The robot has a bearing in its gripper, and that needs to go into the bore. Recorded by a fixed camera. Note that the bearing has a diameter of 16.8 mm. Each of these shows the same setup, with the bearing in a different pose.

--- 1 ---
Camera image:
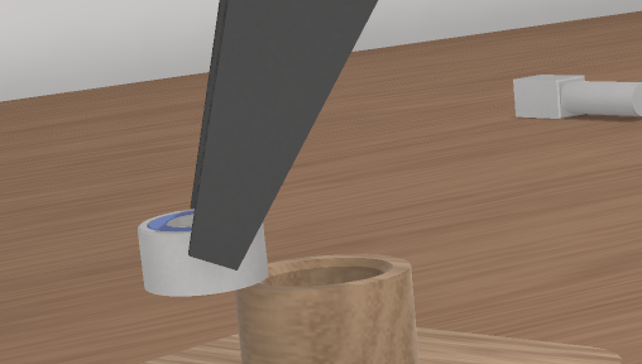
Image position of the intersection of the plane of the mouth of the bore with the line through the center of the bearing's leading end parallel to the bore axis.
(206, 284)

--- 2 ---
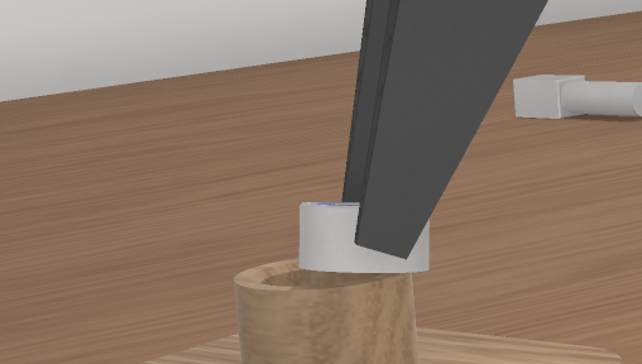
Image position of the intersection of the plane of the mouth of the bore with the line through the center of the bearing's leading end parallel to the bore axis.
(364, 279)

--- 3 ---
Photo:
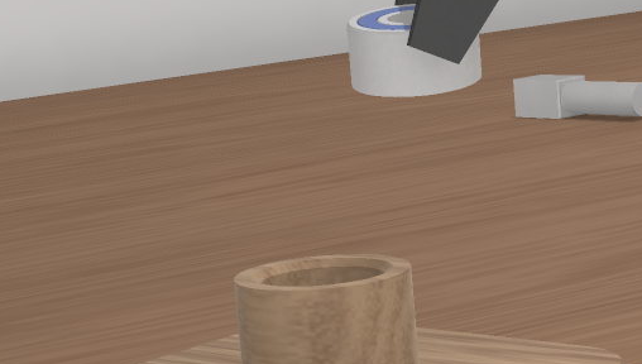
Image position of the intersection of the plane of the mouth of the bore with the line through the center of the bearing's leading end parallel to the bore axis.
(431, 267)

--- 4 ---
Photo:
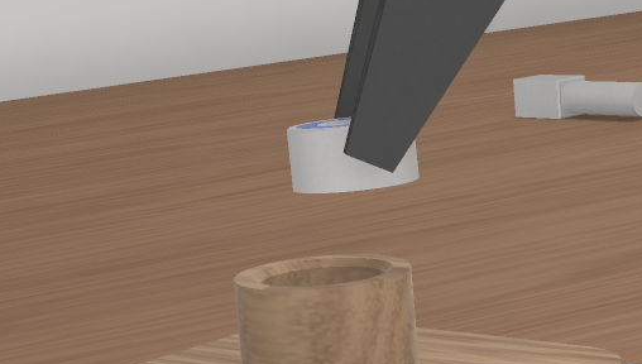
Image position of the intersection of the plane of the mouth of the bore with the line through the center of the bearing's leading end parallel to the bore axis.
(363, 268)

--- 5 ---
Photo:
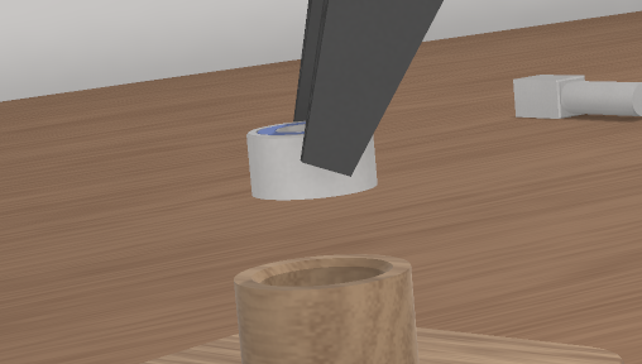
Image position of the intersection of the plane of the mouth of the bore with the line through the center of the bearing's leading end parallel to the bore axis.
(321, 271)
